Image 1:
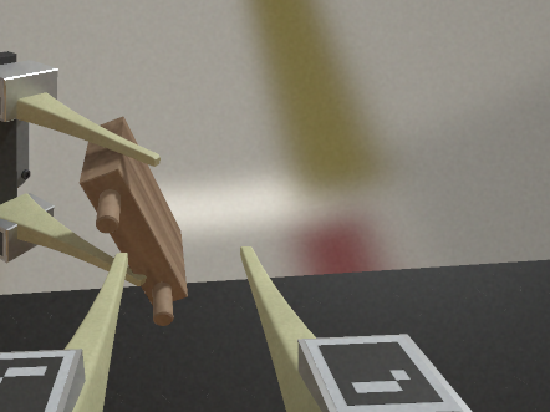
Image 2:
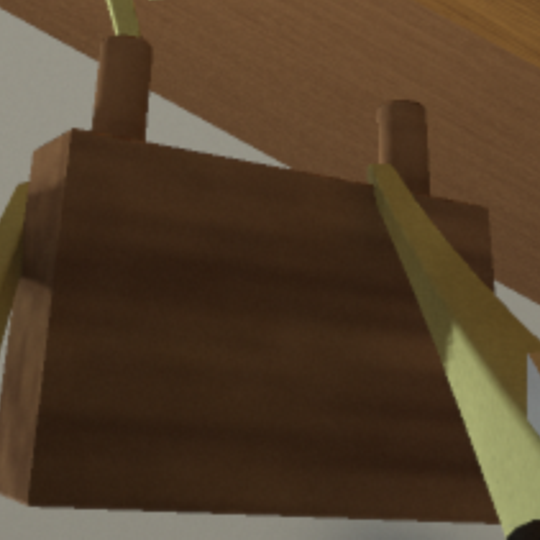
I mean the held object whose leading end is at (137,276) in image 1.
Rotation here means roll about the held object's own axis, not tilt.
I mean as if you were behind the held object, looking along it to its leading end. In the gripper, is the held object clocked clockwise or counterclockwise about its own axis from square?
clockwise

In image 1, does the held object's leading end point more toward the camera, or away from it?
toward
